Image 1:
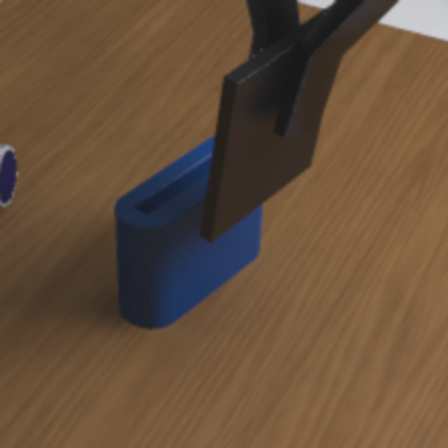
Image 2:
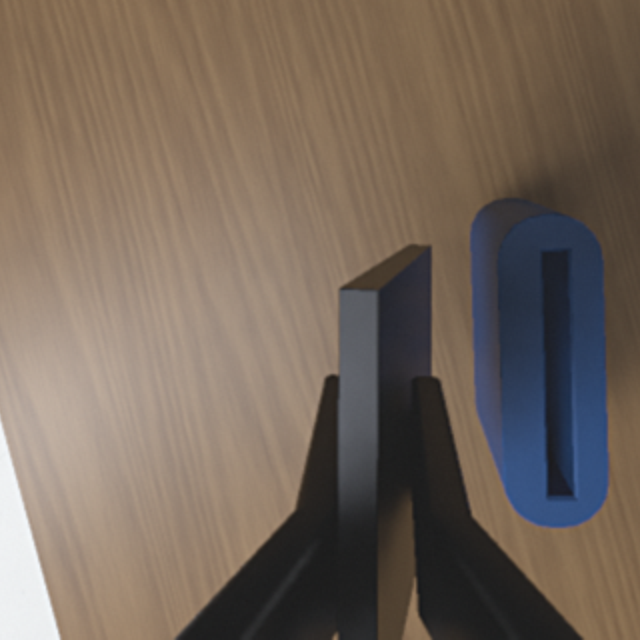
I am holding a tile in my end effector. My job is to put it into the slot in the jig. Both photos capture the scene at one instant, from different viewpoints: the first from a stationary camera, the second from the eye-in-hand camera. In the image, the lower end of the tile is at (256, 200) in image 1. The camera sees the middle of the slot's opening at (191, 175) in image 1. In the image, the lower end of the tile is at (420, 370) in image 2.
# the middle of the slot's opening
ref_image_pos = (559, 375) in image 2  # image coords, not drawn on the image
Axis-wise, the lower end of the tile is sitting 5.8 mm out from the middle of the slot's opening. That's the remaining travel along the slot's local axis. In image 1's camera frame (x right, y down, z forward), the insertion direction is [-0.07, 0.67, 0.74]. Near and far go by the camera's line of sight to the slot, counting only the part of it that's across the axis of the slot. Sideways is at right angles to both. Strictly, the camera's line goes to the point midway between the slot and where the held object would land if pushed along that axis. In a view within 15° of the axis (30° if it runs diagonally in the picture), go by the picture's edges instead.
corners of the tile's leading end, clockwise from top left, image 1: (199, 236), (299, 159), (310, 166), (210, 244)
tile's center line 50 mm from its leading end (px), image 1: (278, 93)
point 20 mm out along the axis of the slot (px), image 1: (191, 129)
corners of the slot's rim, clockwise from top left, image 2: (542, 251), (569, 250), (575, 497), (549, 497)
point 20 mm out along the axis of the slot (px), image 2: (584, 408)
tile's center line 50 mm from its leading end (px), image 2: (384, 453)
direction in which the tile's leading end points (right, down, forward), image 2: [0.24, 0.04, 0.97]
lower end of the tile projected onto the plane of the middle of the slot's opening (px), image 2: (419, 362)
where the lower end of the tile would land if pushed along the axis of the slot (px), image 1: (256, 213)
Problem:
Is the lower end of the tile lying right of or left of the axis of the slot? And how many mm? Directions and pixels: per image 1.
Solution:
right, 25.5 mm
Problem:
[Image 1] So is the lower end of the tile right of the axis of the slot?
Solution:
yes
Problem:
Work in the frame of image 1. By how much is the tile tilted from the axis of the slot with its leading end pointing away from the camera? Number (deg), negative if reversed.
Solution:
9
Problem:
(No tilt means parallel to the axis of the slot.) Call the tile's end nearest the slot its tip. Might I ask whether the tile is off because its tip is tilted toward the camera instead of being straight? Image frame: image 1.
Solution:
No
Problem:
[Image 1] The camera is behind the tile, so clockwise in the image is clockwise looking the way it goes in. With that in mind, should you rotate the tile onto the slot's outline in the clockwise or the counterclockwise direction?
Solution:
Rotate it in the counterclockwise direction.
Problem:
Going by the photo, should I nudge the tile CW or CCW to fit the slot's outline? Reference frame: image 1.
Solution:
Nudge it 2° CCW.
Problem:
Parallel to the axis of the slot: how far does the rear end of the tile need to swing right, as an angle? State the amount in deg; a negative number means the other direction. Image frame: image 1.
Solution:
-6
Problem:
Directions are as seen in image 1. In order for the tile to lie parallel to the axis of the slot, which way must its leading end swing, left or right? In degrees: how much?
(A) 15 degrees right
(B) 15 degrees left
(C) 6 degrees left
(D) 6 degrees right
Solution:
D
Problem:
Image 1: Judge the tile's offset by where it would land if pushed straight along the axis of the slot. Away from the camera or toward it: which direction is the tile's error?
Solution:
Toward the camera.
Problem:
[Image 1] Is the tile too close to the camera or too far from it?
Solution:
Too close
